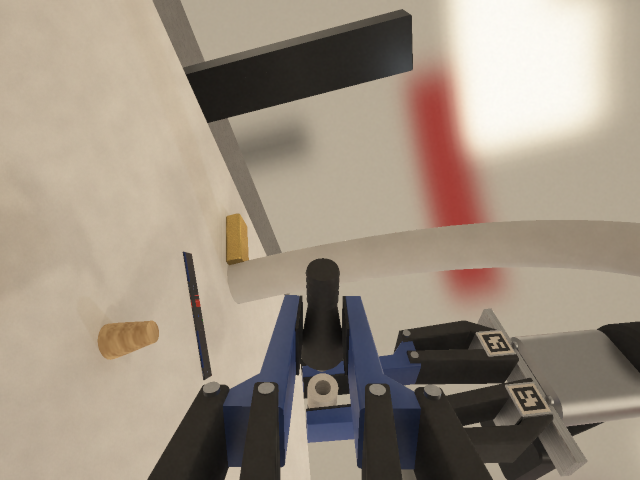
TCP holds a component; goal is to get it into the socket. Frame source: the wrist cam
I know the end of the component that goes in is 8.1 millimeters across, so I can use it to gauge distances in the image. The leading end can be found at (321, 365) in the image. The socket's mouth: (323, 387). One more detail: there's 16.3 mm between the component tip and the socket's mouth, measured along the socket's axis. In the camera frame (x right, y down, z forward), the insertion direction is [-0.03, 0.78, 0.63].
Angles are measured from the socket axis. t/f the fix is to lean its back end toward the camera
false
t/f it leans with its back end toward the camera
true
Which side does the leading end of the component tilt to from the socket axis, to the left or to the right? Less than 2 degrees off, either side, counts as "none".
none
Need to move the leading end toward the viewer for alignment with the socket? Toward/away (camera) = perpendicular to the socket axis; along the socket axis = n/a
yes
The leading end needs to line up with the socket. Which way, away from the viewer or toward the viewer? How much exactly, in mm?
2.6 mm toward
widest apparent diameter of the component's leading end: 13 px
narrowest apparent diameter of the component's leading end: 12 px
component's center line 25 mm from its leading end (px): (322, 336)
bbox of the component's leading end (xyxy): [315, 359, 328, 371]
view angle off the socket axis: 29 degrees
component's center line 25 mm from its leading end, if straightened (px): (323, 335)
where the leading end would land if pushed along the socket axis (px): (321, 382)
